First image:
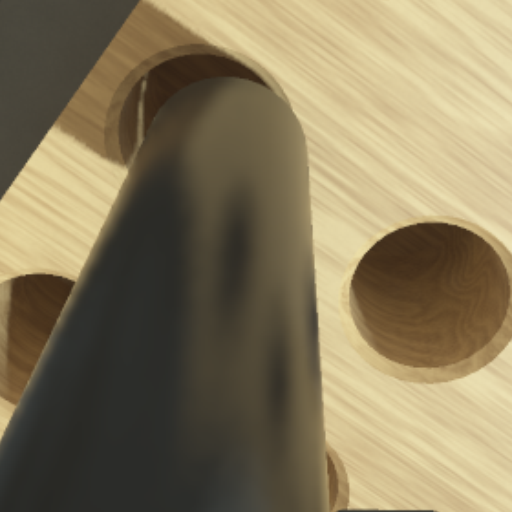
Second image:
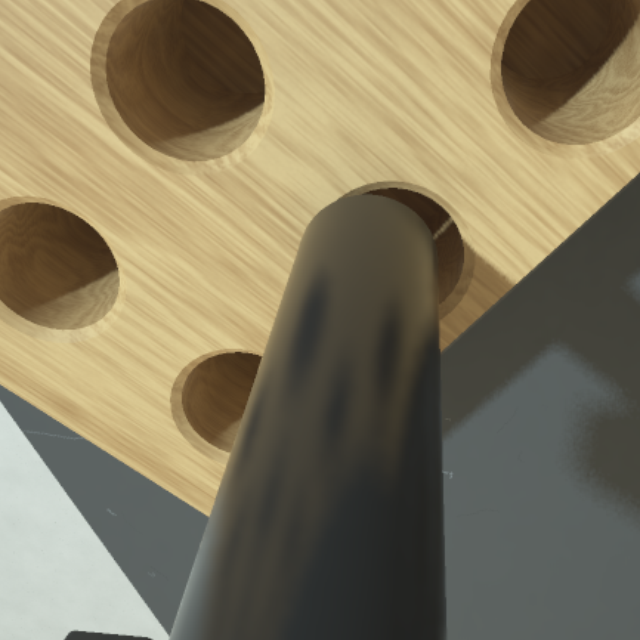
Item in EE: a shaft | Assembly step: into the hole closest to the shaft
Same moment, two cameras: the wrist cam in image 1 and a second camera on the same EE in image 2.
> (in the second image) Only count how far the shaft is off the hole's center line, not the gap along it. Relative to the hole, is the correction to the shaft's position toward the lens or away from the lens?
Away from the lens
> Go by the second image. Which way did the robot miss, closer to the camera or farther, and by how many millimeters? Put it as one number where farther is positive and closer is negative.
-1 mm
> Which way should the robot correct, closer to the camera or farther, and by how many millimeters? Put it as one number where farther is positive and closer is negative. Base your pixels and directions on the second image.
+1 mm
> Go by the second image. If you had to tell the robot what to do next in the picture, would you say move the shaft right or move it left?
I'd say move it right.
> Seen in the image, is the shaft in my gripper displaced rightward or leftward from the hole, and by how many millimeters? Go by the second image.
Leftward, 5 mm
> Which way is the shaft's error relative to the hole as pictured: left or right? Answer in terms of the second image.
Left
